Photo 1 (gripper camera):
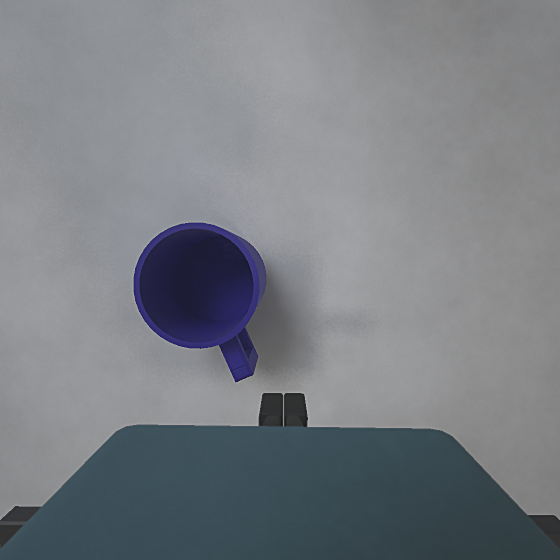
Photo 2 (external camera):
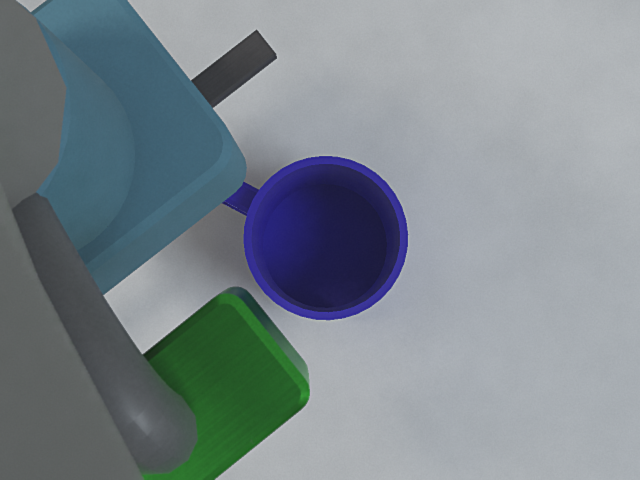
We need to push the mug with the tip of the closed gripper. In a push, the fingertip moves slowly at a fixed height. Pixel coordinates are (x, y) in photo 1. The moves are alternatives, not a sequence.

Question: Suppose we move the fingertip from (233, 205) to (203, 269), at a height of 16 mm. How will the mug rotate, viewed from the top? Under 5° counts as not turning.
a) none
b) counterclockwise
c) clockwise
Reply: b

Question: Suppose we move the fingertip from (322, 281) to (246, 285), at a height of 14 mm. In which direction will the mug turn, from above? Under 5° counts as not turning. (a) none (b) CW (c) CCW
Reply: a

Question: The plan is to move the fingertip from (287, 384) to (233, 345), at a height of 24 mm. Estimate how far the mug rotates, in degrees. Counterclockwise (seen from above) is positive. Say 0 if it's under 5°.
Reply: -15
